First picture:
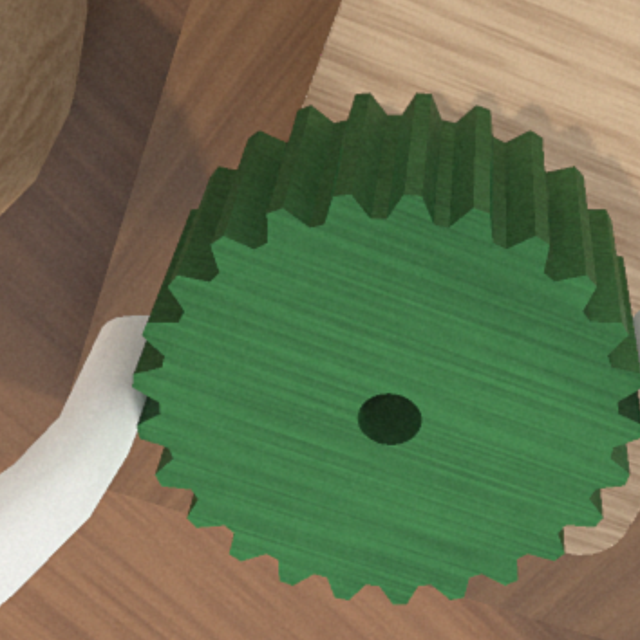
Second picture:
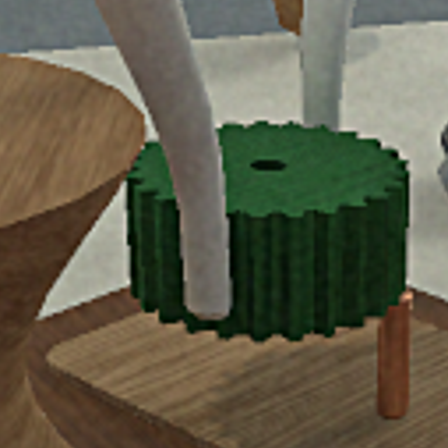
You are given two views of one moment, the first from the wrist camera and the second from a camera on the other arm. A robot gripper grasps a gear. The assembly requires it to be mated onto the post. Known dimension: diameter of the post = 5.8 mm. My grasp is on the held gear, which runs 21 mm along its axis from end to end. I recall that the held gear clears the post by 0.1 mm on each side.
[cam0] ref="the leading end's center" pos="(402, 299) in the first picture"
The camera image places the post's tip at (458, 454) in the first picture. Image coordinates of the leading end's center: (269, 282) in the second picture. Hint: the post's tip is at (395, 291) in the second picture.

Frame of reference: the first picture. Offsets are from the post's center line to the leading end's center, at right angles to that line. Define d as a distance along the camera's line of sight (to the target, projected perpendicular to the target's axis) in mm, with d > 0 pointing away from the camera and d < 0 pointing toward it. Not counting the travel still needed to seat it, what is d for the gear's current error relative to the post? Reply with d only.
-20.9
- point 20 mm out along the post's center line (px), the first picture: (454, 573)
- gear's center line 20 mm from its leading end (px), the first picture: (390, 410)
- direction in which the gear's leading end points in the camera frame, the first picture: [0.00, -0.55, 0.84]
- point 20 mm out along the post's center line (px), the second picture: (399, 182)
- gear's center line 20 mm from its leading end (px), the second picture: (268, 173)
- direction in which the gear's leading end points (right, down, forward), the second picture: [-0.05, 0.89, 0.44]
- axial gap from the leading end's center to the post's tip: 0.04 cm
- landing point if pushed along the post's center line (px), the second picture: (269, 284)
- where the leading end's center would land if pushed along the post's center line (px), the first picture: (402, 297)
